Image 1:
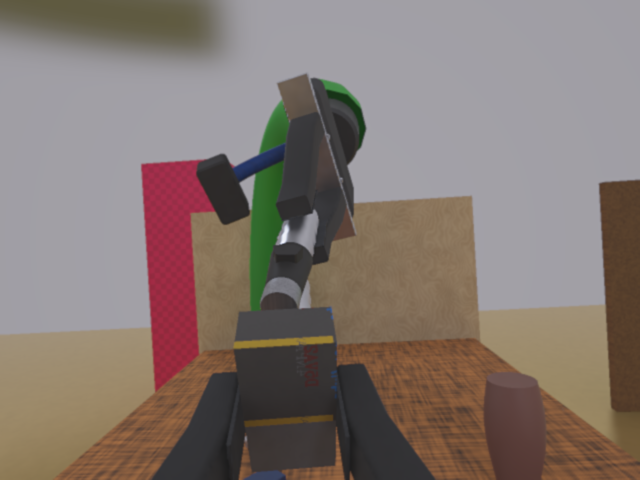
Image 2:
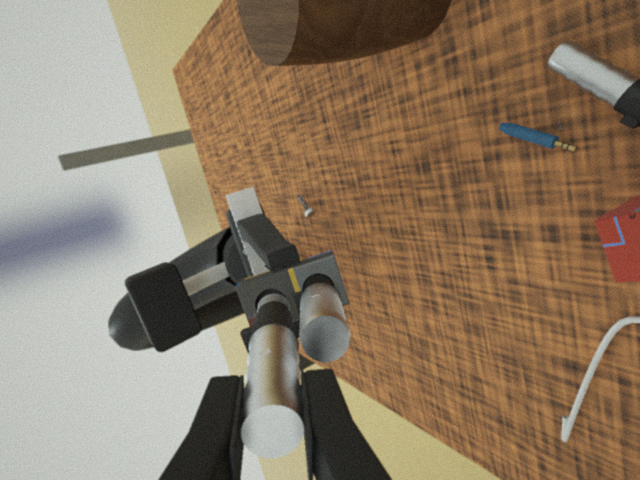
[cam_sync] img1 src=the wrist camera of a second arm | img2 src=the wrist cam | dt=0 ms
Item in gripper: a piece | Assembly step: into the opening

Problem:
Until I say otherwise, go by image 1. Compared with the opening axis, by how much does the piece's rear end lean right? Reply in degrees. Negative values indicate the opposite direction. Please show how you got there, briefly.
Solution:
Leading end at (279, 307)
50 mm back along its center line: (295, 243)
If it were straight, that would be at (280, 241)
The difference has a component of 15.7 px right
At about 2.13 px/mm, that's 15.7 / 2.13 = 7.4 mm
Its rear end leans asin(7.4 / 50) = 9° that way, so its leading end points left
=> 9
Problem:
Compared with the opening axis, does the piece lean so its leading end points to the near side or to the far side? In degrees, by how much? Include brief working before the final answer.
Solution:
Leading end at (279, 307)
50 mm back along its center line: (295, 243)
If it were straight, that would be at (280, 241)
The difference has a component of 1.4 px to the far side
At about 1.86 px/mm, that's 1.4 / 1.86 = 0.8 mm
Its rear end leans asin(0.8 / 50) = 1° that way, so its leading end points to the near side
=> near side, 1 deg
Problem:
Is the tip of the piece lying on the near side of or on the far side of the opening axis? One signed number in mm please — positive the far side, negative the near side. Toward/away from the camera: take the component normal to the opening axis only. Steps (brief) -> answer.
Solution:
Image 1: leading end at (279, 307), opening at (290, 344)
Image 2: leading end at (273, 308), opening at (271, 304)
Let g be the gap along the axis, d the offset away from image 1's camera, and s the offset to the right in image 1
s ≈ -3.8 mm
In image 1 it looks 13.2 mm out along the axis: 0.68 g - 0.74 d - 0.02 s = 13.2
In image 2 it looks 1.4 mm across the axis (right is positive): 0.8 d + 0.6 s = 1.4
Solving: g = 24.3 mm, d = 4.6 mm
=> 4.6
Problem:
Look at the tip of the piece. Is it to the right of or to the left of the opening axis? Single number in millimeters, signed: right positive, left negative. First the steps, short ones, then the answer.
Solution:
Leading end at (279, 307), opening at (290, 344)
Gap along the axis ≈ 24.4 mm
Pushed straight in, it lands at (278, 356)
Its miss has a component of 12.3 px left
Scale that way ≈ 3.22 px/mm
Offset = 12.3 / 3.22 = 3.8 mm
=> -3.8
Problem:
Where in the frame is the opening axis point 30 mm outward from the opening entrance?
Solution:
(289, 288)
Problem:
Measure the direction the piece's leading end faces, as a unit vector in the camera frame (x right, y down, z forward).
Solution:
[-0.07, 0.46, -0.89]
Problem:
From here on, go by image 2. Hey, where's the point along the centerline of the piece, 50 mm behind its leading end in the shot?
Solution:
(273, 370)
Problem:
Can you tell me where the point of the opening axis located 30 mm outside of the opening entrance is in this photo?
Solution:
(266, 323)
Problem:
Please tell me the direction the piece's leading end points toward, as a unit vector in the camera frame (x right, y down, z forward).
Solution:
[-0.10, -0.25, 0.96]
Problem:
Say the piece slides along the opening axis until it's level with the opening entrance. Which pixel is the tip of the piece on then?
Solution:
(277, 294)
